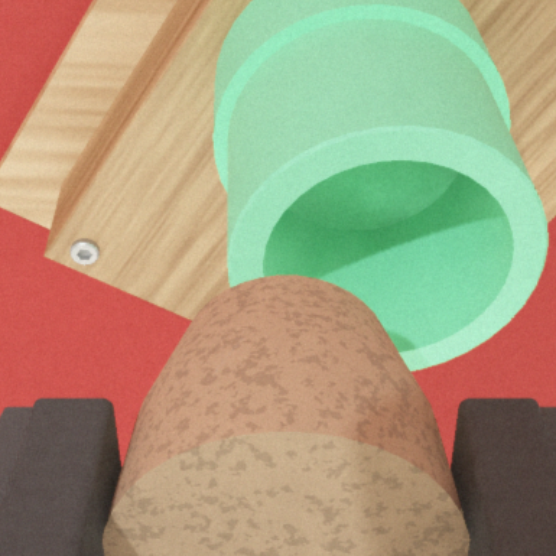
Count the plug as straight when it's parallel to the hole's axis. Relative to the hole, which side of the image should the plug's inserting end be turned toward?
Left
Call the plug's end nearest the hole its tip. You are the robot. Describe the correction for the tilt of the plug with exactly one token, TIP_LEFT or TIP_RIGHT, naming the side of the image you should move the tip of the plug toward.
TIP_LEFT
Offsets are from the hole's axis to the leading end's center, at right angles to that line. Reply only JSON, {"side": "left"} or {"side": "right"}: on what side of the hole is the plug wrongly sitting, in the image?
{"side": "left"}
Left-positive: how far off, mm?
13.2 mm
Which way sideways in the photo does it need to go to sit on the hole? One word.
right
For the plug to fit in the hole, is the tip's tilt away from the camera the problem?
Yes
